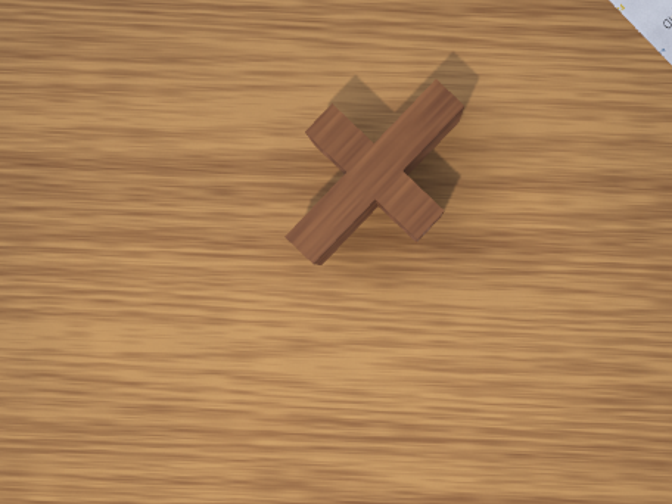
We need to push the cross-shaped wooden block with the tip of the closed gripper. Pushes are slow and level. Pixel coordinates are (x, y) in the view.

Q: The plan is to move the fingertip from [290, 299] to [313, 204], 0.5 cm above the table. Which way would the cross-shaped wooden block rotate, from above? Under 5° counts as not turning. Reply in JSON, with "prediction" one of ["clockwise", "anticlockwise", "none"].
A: {"prediction": "clockwise"}
